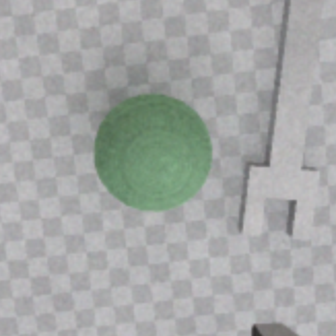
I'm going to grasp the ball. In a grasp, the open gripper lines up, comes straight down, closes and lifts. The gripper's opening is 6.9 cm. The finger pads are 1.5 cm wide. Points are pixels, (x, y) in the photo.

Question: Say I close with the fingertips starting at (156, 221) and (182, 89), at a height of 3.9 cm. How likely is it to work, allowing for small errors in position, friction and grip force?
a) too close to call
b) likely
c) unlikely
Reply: a
